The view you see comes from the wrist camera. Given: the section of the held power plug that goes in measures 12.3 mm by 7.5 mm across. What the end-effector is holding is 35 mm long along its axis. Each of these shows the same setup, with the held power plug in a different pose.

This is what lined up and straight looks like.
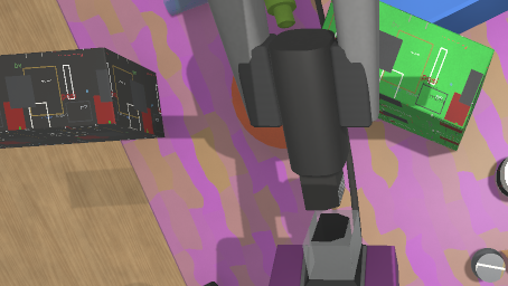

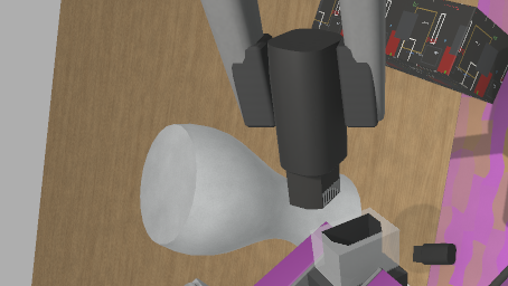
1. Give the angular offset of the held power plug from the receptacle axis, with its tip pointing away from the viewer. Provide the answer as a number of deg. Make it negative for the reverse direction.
-1
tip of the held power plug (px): (317, 197)
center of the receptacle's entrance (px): (355, 230)

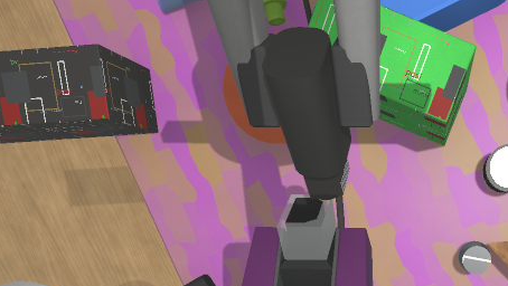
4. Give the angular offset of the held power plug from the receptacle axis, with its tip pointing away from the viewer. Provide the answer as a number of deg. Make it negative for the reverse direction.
18
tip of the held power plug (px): (331, 181)
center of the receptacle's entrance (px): (305, 209)

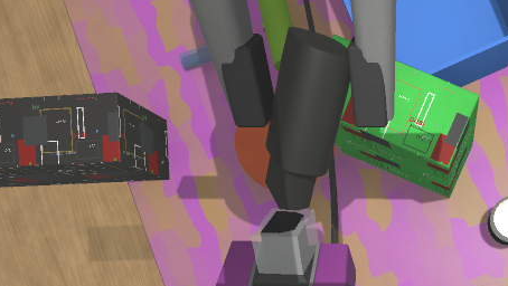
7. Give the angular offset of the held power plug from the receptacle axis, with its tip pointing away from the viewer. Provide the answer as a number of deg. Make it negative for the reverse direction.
6
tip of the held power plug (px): (287, 197)
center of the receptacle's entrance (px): (284, 221)

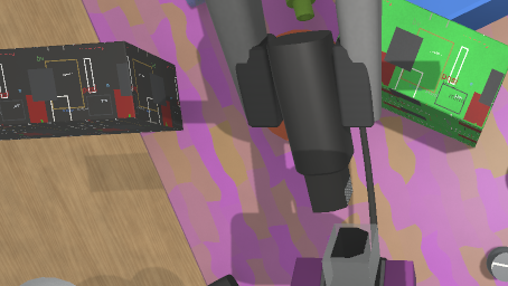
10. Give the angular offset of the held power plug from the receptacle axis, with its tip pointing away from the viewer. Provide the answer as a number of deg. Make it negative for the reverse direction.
-8
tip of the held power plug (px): (334, 200)
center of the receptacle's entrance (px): (350, 242)

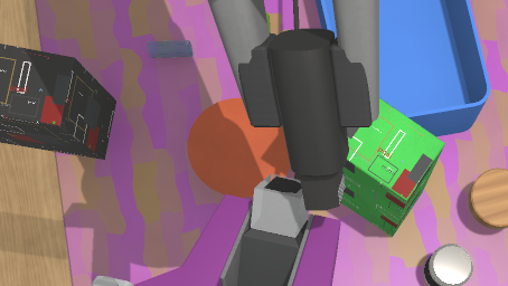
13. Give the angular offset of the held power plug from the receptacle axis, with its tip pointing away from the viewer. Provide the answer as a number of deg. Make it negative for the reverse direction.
13
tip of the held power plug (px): (326, 197)
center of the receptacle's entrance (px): (285, 185)

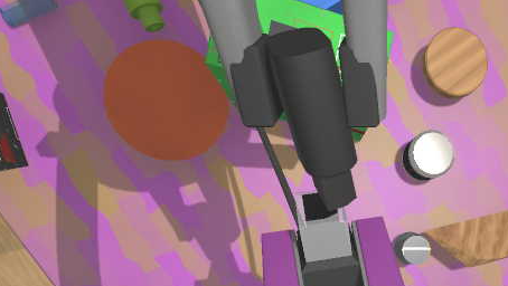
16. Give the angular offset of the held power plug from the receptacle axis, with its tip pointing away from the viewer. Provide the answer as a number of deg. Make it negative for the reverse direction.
3
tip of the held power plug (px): (336, 194)
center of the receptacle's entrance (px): (319, 205)

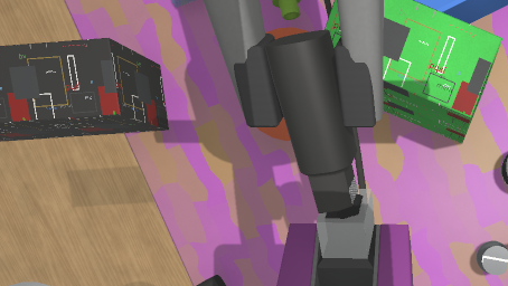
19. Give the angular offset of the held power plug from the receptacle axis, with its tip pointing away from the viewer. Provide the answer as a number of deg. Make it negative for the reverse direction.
-8
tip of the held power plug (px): (339, 200)
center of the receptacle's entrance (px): (345, 204)
